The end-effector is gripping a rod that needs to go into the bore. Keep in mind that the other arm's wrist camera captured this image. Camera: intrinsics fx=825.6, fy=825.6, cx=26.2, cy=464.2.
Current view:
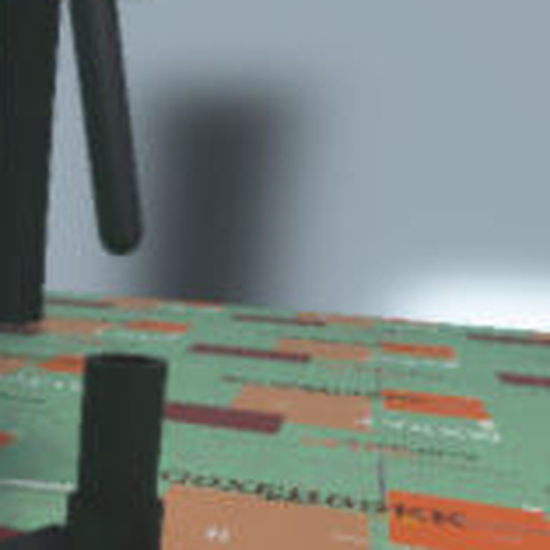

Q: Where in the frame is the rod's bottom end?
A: (123, 255)
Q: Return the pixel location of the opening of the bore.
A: (126, 360)
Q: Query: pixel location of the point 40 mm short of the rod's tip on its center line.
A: (97, 44)
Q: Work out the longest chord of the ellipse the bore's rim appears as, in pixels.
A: 55 px
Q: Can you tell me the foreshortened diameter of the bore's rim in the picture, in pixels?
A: 10 px
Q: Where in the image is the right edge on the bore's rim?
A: (153, 361)
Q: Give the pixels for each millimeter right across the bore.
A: 4.7
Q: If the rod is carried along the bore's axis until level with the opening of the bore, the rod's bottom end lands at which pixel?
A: (116, 360)
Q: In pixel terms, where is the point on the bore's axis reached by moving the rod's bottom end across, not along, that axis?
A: (133, 255)
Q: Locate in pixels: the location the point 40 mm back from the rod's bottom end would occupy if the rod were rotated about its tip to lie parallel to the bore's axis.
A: (139, 38)
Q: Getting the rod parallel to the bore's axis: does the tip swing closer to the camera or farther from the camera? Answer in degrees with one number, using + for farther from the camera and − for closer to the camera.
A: 2
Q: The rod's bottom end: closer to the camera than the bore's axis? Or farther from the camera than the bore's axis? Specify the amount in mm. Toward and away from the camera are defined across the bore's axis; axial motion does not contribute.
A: Hard to tell from this view: somewhere between 7 mm closer and 10 mm farther. I'd look again from closer, or from another side.
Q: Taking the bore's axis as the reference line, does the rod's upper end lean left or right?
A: Left
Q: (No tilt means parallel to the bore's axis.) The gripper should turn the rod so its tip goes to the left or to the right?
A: So the tip goes to the left.
